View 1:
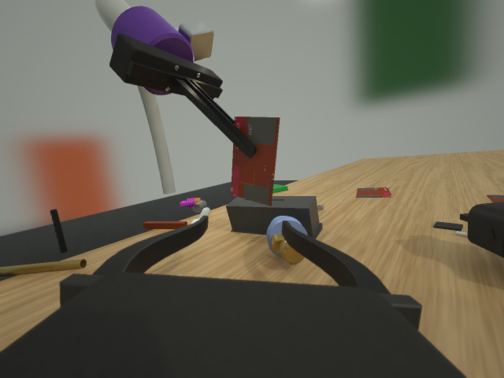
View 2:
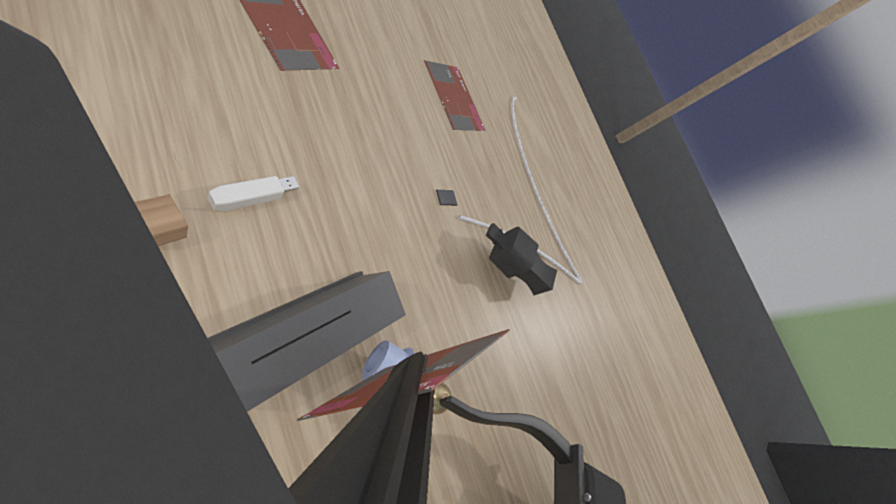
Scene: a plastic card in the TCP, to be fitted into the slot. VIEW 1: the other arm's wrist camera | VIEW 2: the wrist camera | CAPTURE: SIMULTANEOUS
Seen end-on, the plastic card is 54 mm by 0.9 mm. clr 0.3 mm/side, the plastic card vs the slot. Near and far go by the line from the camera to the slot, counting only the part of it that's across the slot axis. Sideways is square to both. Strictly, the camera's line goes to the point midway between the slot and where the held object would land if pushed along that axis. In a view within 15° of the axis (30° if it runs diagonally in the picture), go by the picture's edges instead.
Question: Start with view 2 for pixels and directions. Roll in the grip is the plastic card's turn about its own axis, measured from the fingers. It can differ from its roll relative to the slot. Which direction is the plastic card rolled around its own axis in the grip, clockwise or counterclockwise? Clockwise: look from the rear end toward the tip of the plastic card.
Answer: Clockwise

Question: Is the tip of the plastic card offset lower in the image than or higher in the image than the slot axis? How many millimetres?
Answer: Lower, 22 mm

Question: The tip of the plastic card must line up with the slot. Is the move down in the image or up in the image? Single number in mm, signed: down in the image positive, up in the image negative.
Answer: -22

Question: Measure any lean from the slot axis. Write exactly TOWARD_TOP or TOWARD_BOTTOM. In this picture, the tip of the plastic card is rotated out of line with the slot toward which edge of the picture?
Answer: TOWARD_BOTTOM

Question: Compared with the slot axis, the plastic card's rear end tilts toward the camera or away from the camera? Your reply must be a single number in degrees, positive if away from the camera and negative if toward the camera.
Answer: 0

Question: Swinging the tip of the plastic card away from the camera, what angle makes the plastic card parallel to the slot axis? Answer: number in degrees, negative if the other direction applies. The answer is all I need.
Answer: 0

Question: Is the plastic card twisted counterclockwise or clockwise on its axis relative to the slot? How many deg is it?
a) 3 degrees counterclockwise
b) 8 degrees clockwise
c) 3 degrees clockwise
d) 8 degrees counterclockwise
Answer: b

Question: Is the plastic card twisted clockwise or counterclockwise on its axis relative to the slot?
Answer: Clockwise

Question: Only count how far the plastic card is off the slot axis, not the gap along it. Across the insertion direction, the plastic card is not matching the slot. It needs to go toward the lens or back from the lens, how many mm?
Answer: Toward the lens, 23 mm.

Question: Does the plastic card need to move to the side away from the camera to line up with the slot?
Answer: No
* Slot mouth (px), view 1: (263, 199)
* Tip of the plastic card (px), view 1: (249, 200)
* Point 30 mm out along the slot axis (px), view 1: (258, 176)
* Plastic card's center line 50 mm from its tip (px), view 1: (253, 153)
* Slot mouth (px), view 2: (306, 334)
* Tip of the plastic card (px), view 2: (346, 391)
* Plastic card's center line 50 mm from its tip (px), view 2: (411, 372)
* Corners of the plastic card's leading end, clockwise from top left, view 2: (299, 417), (382, 369), (383, 370), (299, 419)
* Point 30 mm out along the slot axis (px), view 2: (332, 337)
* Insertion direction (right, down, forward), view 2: [-0.68, 0.13, 0.72]
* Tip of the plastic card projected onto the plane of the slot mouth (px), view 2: (332, 387)
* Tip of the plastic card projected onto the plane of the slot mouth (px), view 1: (252, 212)
